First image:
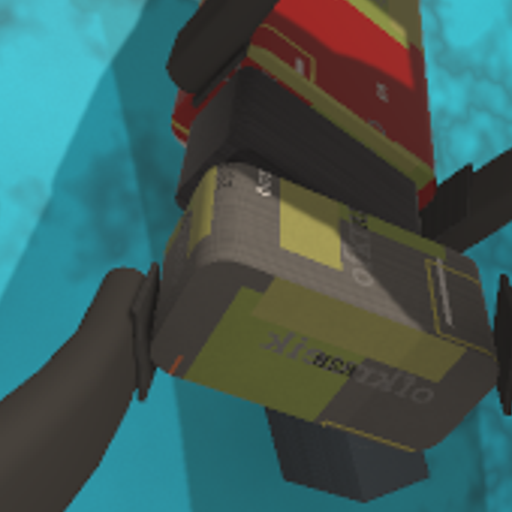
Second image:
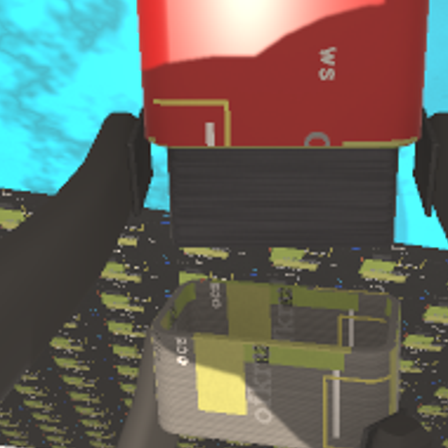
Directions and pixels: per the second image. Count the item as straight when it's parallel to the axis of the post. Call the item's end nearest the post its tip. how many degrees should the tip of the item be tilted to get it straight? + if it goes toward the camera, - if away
+3°
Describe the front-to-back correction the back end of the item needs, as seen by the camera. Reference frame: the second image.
Leaning away from the camera
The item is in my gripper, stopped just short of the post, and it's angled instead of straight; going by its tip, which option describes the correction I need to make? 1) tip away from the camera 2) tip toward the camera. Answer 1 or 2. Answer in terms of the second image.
2
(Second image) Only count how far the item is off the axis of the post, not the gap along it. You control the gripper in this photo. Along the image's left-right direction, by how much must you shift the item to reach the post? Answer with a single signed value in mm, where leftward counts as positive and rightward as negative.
-0.9 mm
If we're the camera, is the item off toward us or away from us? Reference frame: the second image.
toward us
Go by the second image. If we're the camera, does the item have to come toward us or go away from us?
away from us
